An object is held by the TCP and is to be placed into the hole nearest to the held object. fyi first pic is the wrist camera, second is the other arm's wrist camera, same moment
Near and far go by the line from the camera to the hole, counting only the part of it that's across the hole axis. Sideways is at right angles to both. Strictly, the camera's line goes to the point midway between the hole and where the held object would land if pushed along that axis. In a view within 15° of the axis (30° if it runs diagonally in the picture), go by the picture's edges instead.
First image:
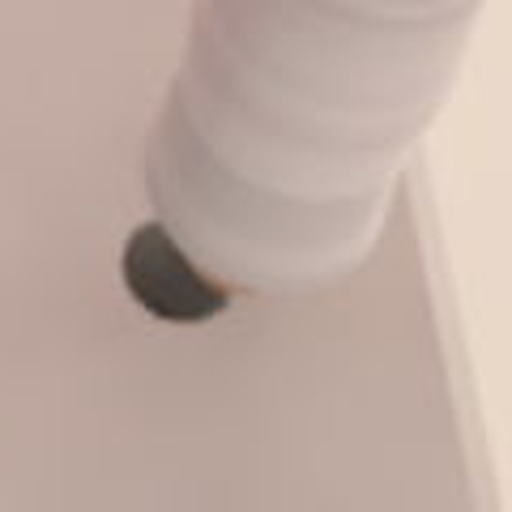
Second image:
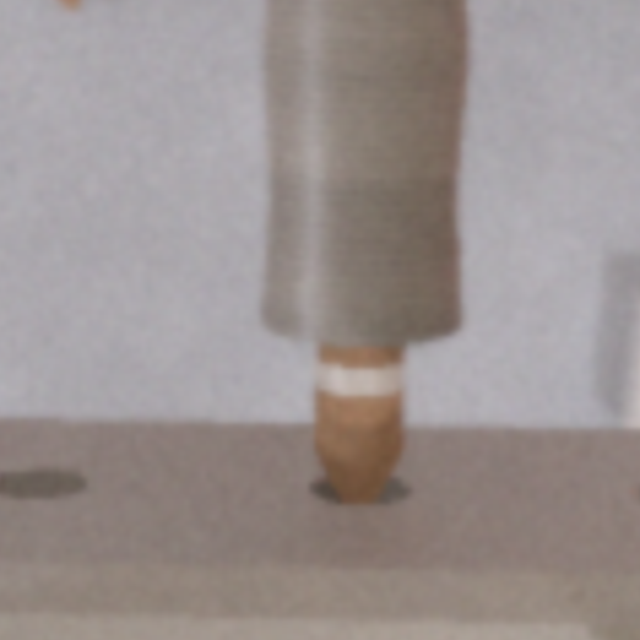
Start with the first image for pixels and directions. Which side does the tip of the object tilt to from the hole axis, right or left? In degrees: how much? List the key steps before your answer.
Tip at (224, 270)
20 mm back along its center line: (297, 94)
If it were straight, that would be at (297, 94)
The difference has a component of 0.1 px right
At about 21.94 px/mm, that's 0.1 / 21.94 = 0.0 mm
Its rear end leans asin(0.0 / 20) = 0° that way
So: 0°
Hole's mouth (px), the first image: (177, 268)
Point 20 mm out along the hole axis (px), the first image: (245, 93)
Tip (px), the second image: (358, 499)
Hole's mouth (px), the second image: (361, 488)
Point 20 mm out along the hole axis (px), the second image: (366, 169)
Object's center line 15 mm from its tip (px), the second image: (362, 257)
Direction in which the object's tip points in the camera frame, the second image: [-0.01, 0.99, 0.16]
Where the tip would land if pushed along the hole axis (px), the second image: (358, 501)
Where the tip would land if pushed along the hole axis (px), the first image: (223, 271)
